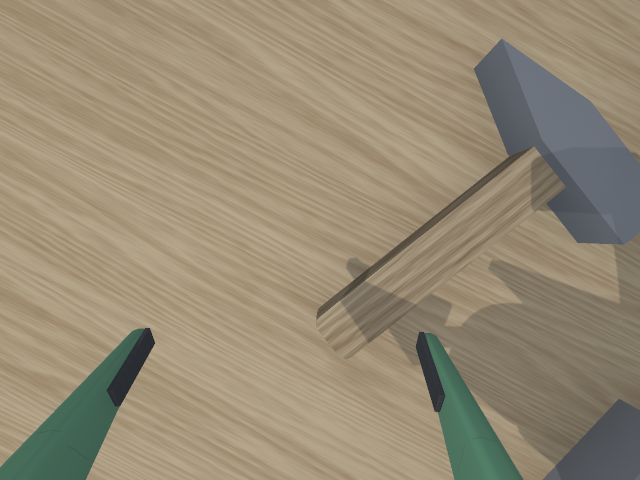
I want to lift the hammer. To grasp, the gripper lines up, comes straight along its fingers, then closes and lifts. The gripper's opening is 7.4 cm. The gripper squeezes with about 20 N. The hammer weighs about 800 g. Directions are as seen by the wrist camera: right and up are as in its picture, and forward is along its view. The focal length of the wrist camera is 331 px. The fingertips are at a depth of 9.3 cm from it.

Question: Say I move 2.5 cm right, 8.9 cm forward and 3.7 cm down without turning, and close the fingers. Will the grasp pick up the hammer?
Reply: No.
